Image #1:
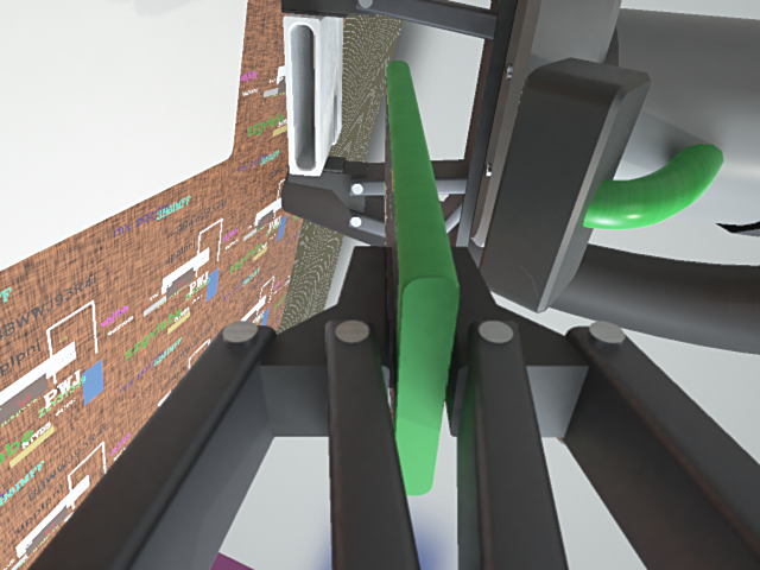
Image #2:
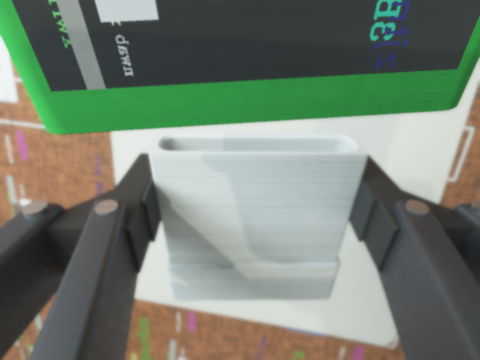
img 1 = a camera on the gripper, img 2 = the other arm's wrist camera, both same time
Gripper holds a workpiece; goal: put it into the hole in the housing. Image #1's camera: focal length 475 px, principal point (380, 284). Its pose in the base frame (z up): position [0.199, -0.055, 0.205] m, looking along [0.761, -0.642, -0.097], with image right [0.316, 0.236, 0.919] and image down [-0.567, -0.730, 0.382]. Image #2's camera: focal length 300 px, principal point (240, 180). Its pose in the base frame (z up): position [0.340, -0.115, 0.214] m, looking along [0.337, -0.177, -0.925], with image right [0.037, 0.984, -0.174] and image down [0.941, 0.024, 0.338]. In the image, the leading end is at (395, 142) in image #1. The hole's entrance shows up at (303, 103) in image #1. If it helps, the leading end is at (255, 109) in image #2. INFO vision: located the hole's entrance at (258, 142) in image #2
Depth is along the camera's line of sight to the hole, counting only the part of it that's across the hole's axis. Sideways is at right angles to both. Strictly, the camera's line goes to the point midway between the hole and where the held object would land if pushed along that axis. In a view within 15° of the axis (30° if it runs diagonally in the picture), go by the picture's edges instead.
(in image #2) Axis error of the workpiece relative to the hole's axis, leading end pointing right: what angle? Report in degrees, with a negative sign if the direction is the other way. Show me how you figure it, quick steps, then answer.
Leading end at (255, 109)
10 mm back along its center line: (256, 19)
If it were straight, that would be at (260, 18)
The difference has a component of 3.7 px left
At about 9.7 px/mm, that's 3.7 / 9.7 = 0.4 mm
Its rear end leans asin(0.4 / 10) = 2° that way, so its leading end points right
So: 2
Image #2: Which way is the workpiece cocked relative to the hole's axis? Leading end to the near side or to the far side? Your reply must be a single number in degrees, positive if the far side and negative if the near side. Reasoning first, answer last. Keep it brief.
Leading end at (255, 109)
10 mm back along its center line: (256, 19)
If it were straight, that would be at (260, 18)
The difference has a component of 0.8 px to the near side
At about 1.35 px/mm, that's 0.8 / 1.35 = 0.6 mm
Its rear end leans asin(0.6 / 10) = 3° that way, so its leading end points to the far side
So: 3
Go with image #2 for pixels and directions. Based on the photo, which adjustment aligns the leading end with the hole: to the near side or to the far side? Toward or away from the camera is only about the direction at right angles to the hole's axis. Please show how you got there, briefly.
Image #2: leading end at (255, 109), hole at (258, 142)
Image #1: leading end at (395, 142), hole at (303, 103)
Let g be the gap along the axis, d the offset away from image #2's camera, and s the offset to the right in image #2
s ≈ -0.7 mm
In image #2 it looks 4.0 mm out along the axis: 0.88 g + 0.47 d = 4.0
In image #1 it looks 30.2 mm across the axis (right is positive): -0.87 d - 0.5 s = 30.2
Solving: g = 22.9 mm, d = -34.3 mm
So: far side
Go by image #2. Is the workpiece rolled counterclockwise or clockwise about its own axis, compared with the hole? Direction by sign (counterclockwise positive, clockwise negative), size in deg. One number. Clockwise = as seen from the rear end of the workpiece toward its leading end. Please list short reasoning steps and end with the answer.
Across its leading end, its midline runs from (51, 122) to (448, 98)
Matched to the hole, that would run from (57, 116) to (455, 103)
So it's rolled about 3° counterclockwise
So: 3
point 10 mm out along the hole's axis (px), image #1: (298, 111)
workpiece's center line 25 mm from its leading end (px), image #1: (398, 175)
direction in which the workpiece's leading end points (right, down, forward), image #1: [-0.01, -0.61, 0.79]
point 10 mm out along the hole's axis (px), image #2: (260, 105)
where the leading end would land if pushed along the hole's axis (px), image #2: (249, 239)
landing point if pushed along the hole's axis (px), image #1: (397, 121)
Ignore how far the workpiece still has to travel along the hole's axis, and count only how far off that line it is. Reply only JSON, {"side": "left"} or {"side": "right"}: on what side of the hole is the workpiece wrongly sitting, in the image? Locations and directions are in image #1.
{"side": "right"}
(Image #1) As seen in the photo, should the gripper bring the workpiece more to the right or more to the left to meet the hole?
It should bring it more to the left.
